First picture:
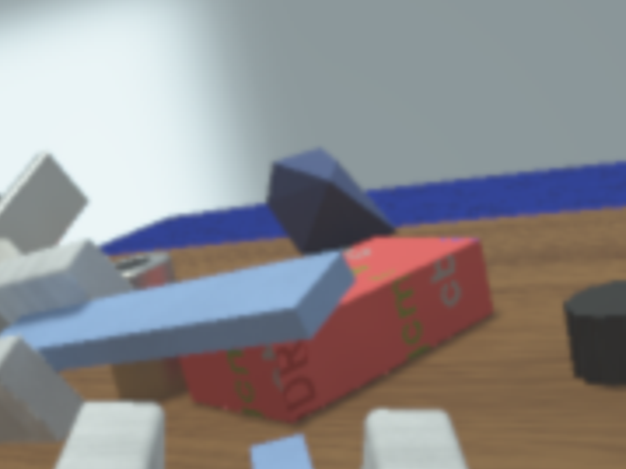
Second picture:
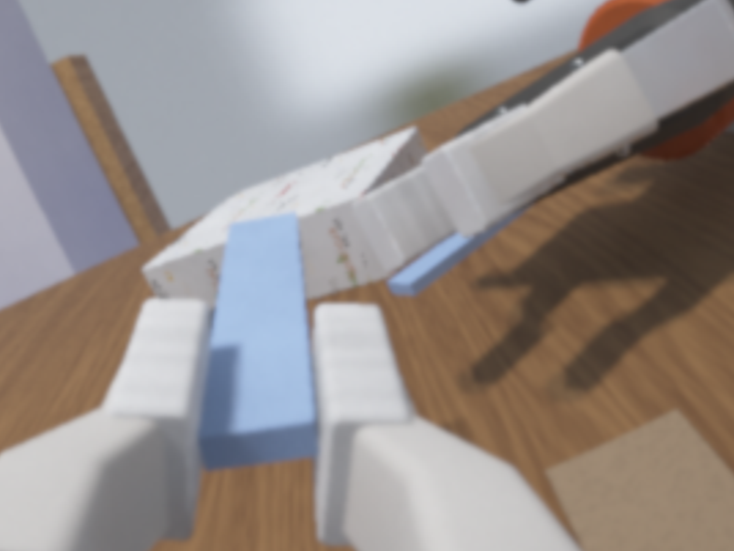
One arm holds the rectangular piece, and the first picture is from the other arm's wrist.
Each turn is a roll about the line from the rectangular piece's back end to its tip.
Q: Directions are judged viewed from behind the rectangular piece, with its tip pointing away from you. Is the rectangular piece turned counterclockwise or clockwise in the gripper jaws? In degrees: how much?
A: counterclockwise, 12.1°
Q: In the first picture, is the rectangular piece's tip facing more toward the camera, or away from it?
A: toward
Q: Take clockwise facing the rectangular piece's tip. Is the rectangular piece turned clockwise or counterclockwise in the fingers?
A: clockwise
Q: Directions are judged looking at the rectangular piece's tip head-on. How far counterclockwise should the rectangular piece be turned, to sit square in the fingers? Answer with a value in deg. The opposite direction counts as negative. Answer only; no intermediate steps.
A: 12.1
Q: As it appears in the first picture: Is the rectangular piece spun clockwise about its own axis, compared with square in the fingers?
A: yes
